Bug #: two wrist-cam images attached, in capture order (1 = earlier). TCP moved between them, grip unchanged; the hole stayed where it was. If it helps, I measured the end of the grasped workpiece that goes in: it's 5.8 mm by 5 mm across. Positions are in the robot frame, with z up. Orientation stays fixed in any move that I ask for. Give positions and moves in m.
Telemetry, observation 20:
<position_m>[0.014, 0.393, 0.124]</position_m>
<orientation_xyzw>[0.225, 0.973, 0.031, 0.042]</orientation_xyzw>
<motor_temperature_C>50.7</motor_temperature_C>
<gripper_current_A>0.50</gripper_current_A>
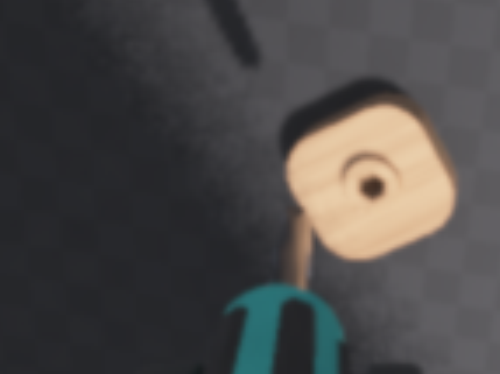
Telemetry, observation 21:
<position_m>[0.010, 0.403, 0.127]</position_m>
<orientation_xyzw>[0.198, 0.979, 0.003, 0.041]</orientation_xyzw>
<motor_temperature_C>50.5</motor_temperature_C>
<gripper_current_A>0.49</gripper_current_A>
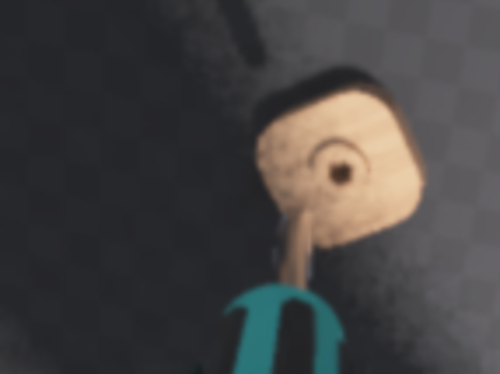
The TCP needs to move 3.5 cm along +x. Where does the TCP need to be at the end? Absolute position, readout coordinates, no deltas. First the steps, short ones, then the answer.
Now at [0.010, 0.403, 0.127]
Move by [0.035, 0.000, 0.000]
x: 0.010 + 0.035 = 0.045
y: 0.403 + 0.000 = 0.403
z: 0.127 + 0.000 = 0.127
=> [0.045, 0.403, 0.127]

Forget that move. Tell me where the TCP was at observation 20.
[0.014, 0.393, 0.124]
